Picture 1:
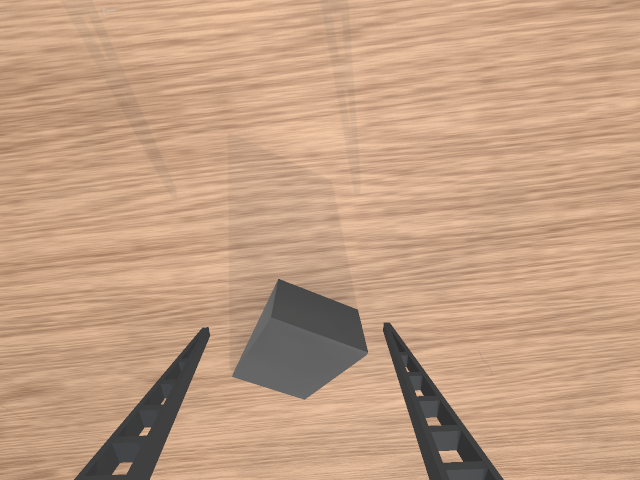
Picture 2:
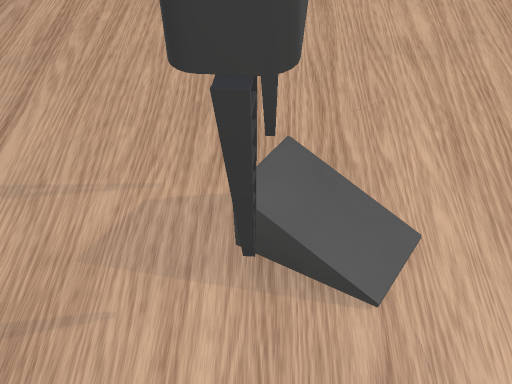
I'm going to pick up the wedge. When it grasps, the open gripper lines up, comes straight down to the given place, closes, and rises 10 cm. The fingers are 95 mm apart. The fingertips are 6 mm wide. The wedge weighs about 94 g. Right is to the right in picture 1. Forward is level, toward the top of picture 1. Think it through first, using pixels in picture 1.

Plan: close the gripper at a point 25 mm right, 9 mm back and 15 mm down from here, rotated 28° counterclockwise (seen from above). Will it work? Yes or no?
Open fingertips: (272, 354) and (411, 290)
Their height above the table: 17 mm
Way in: a finger hits the wedge at (268, 357).
Answer: No
